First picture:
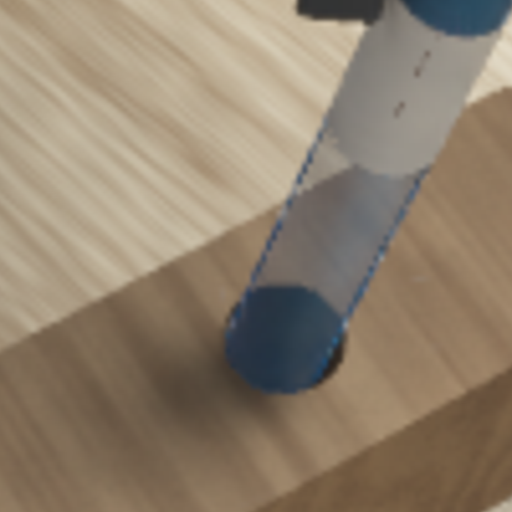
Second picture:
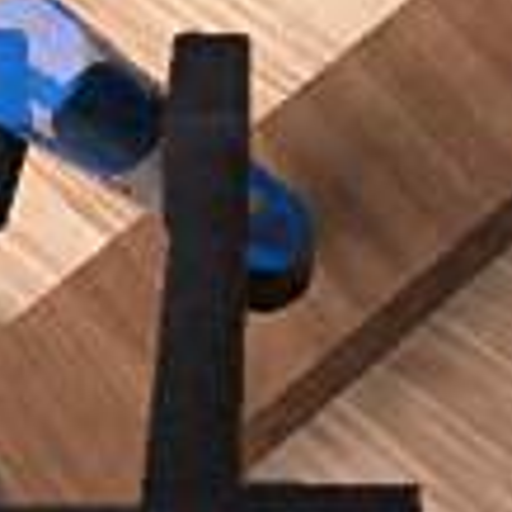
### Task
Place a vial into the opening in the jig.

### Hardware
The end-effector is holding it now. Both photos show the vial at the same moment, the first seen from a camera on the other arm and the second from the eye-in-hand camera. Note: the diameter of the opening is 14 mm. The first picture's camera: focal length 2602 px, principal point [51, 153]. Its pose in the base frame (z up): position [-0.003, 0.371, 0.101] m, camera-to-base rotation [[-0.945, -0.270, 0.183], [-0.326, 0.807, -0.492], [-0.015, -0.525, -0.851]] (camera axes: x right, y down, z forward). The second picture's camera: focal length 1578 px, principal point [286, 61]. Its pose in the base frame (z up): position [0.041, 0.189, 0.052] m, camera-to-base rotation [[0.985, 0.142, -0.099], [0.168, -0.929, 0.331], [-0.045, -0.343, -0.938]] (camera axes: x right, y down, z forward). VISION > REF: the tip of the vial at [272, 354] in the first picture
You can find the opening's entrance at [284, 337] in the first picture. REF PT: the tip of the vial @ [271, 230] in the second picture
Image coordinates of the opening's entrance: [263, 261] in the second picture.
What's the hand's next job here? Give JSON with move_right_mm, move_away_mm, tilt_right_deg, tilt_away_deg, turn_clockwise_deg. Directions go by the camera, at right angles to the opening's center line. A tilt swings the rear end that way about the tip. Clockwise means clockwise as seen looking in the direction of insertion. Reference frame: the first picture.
{"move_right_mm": 1.1, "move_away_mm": 3.7, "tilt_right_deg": -10, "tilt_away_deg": -5, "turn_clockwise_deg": 0}
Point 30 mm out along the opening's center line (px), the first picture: [302, 202]
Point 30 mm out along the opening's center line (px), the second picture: [249, 204]
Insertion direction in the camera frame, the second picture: [0.05, 0.34, 0.94]
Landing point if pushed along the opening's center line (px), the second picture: [272, 234]
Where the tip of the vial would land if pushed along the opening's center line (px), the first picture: [271, 365]
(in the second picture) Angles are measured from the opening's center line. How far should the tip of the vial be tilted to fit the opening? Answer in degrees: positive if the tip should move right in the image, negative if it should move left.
-10°
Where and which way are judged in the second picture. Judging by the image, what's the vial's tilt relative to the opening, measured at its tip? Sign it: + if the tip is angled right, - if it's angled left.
10°
